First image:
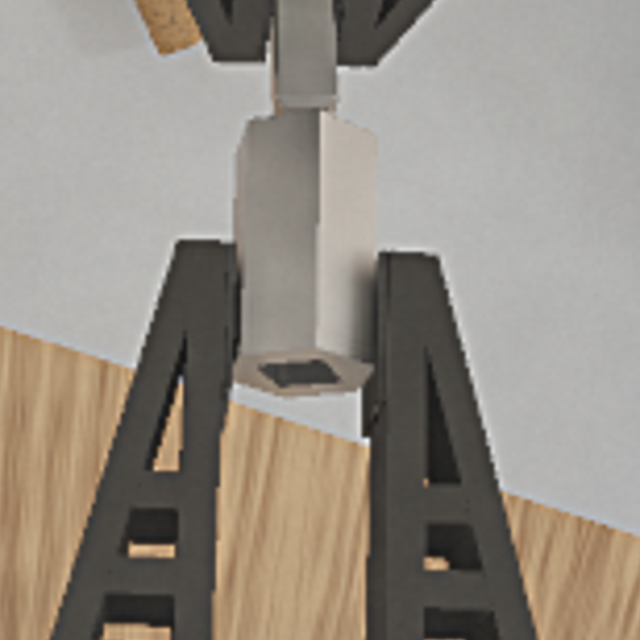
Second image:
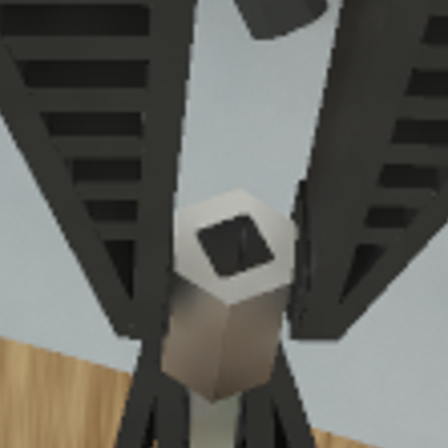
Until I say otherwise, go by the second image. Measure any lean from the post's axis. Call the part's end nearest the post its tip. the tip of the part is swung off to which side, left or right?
left
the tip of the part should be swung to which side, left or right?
right
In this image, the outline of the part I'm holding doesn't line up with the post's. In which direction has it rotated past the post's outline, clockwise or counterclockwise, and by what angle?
Counterclockwise, 24°.
